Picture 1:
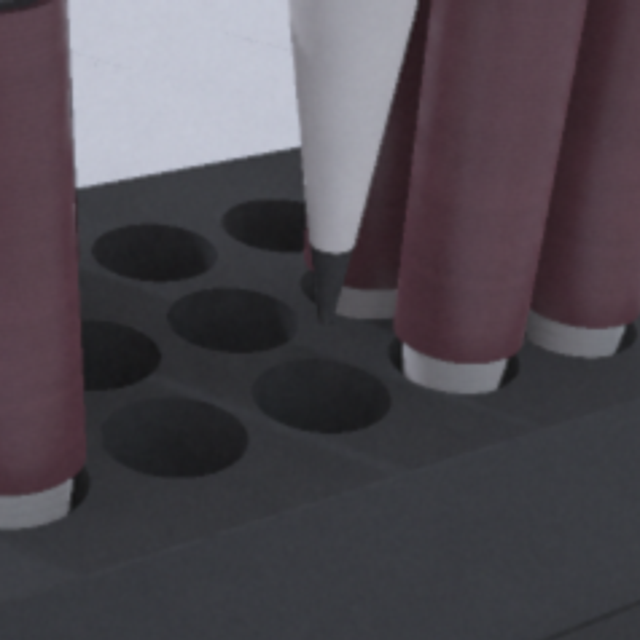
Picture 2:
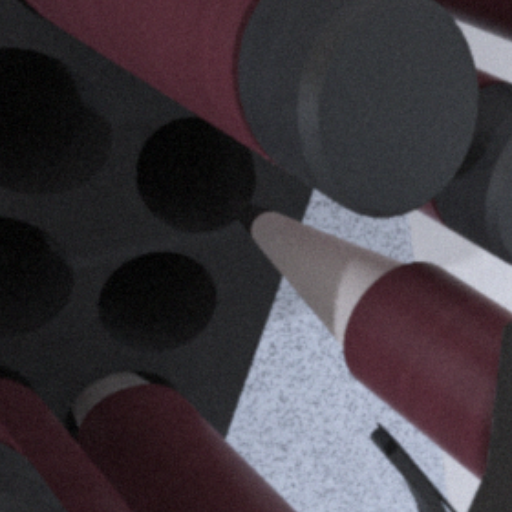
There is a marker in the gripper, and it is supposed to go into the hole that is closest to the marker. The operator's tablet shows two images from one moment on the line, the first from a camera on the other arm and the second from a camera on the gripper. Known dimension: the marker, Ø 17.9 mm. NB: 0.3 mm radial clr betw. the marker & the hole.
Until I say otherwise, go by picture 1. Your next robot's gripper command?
It's lined up and straight, so slide it straight in.
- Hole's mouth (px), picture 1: (321, 395)
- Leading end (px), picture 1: (325, 322)
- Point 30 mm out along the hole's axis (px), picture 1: (340, 168)
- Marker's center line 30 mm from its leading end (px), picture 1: (345, 75)
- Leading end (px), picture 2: (231, 202)
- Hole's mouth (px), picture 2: (199, 177)
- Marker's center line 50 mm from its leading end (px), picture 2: (445, 356)
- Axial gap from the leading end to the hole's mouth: 10.4 mm
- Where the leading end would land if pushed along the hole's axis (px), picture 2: (197, 178)
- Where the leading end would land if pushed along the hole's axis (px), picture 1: (319, 394)
